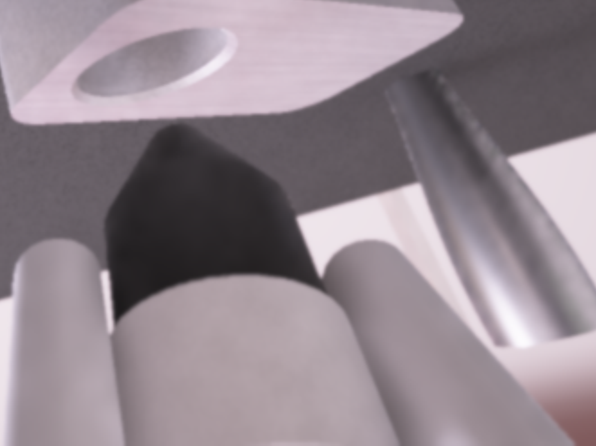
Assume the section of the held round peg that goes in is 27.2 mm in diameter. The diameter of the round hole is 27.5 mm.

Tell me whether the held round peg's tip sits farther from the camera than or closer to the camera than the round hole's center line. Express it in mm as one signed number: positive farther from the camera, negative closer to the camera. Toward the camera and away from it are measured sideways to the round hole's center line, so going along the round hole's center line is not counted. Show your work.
Tip at (177, 143), round hole at (154, 70)
Gap along the axis ≈ 13.0 mm
Pushed straight in, it lands at (153, 74)
Its miss has a component of 3.3 px farther from the camera
Scale that way ≈ 1.93 px/mm
Offset = 3.3 / 1.93 = 1.7 mm
Answer: +1.7
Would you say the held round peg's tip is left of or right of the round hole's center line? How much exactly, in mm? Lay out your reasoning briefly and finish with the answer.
Tip at (177, 143), round hole at (154, 70)
Gap along the axis ≈ 13.0 mm
Pushed straight in, it lands at (153, 74)
Its miss has a component of 2.2 px left
Scale that way ≈ 5.73 px/mm
Offset = 2.2 / 5.73 = 0.4 mm
Answer: 0.4 mm left
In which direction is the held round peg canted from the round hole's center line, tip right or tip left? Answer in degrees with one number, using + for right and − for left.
+4
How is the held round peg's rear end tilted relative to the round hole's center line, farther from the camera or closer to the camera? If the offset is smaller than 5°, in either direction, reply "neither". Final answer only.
closer
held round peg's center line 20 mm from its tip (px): (202, 247)
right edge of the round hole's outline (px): (230, 45)
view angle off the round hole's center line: 70°
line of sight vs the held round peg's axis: 47°
